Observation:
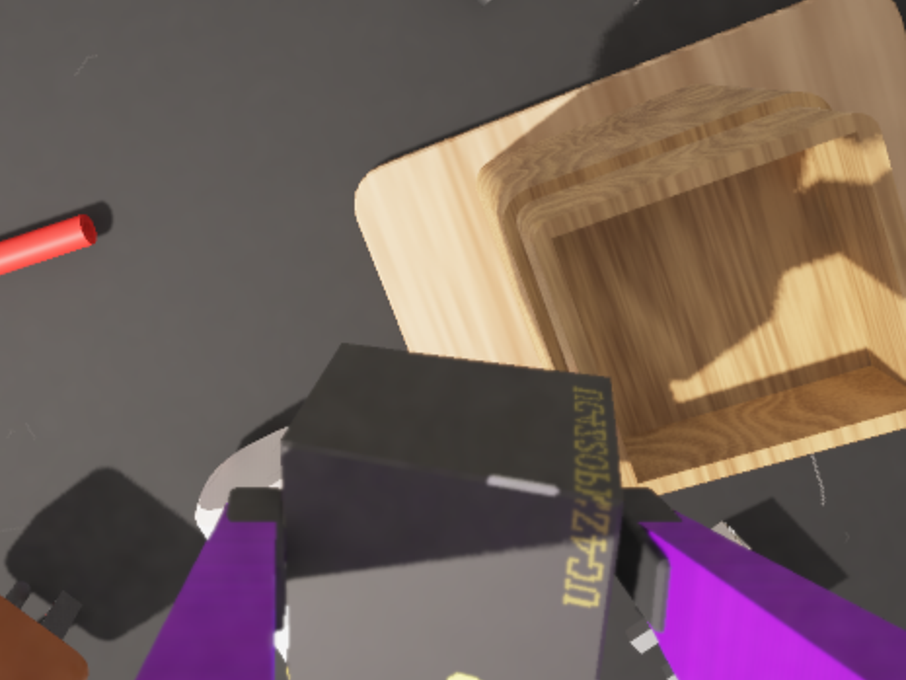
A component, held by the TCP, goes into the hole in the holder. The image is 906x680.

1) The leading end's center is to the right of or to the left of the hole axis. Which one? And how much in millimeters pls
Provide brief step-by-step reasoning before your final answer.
Leading end at (462, 469), hole at (740, 319)
Gap along the axis ≈ 15.6 mm
Pushed straight in, it lands at (452, 413)
Its miss has a component of 277.1 px to the left
Scale that way ≈ 7.52 px/mm
Offset = 277.1 / 7.52 = 36.8 mm
Answer: 36.8 mm left
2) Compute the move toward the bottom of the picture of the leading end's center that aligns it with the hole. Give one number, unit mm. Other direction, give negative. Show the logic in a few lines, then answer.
Leading end at (462, 469), hole at (740, 319)
Gap along the axis ≈ 15.6 mm
Pushed straight in, it lands at (452, 413)
Its miss has a component of 107.5 px toward the bottom of the picture
Scale that way ≈ 6.77 px/mm
Offset = 107.5 / 6.77 = 15.9 mm
Answer: -15.9
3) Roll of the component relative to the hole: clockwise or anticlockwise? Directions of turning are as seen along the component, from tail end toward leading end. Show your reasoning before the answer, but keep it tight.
Across its leading end, its midline runs from (345, 448) to (592, 492)
Matched to the hole, that would run from (353, 487) to (586, 448)
So it's rolled about 22° clockwise
Answer: clockwise
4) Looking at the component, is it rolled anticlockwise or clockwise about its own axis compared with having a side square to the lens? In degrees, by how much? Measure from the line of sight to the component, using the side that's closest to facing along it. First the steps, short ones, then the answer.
Across its leading end, its midline runs from (345, 448) to (592, 492)
Square to the camera, that would run from (346, 436) to (589, 505)
So it's rolled about 7° anticlockwise
Answer: 7° anticlockwise
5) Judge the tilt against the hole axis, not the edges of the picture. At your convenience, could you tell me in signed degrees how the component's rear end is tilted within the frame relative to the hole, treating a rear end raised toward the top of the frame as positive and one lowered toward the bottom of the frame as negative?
-5°
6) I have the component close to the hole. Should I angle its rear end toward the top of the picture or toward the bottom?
Top
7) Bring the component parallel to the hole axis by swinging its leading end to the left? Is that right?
yes
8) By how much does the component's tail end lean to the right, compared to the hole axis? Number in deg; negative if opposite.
-12
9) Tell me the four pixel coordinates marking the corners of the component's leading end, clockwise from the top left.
(346, 344), (605, 378), (579, 594), (345, 543)
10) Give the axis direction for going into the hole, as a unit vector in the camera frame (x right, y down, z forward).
[0.13, -0.23, 0.96]
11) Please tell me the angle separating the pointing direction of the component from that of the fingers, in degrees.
21
